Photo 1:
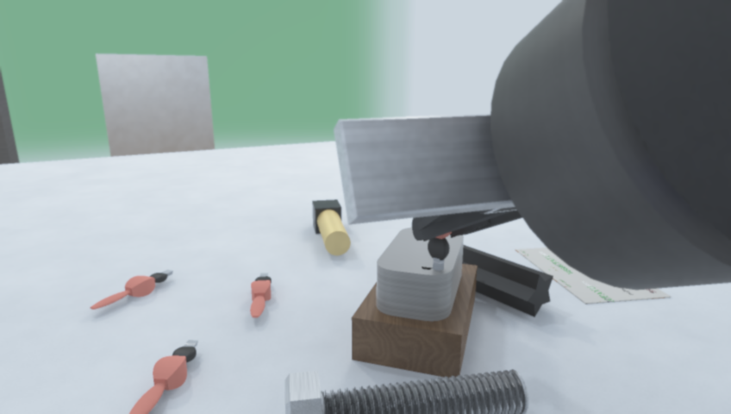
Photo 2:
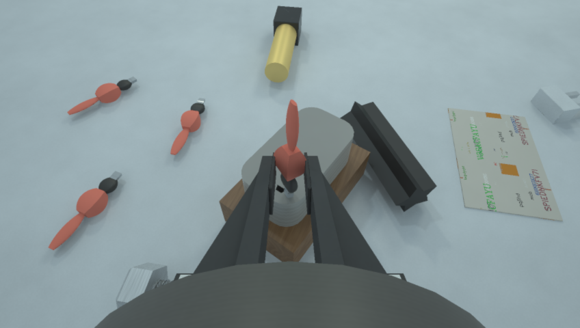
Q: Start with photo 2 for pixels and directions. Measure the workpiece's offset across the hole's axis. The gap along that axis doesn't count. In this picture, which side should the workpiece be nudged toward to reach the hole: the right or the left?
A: It should be nudged toward the left.
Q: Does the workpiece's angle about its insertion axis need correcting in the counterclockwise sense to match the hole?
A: Yes.
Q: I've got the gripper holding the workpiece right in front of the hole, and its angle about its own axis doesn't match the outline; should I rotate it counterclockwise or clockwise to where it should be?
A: Rotate it 23° counterclockwise.
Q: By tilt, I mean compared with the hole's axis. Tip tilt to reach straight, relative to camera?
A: 2° away from the camera.
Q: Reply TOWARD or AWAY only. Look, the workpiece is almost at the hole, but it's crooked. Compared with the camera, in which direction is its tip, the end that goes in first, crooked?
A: TOWARD
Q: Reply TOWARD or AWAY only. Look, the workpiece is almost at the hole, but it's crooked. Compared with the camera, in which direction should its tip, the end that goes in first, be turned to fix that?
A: AWAY
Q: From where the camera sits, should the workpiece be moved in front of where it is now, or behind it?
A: behind
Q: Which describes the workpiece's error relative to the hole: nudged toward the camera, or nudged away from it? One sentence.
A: It's nudged toward the camera.
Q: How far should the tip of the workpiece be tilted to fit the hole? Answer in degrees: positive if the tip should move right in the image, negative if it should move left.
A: +2°
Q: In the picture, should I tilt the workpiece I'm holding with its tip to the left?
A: No
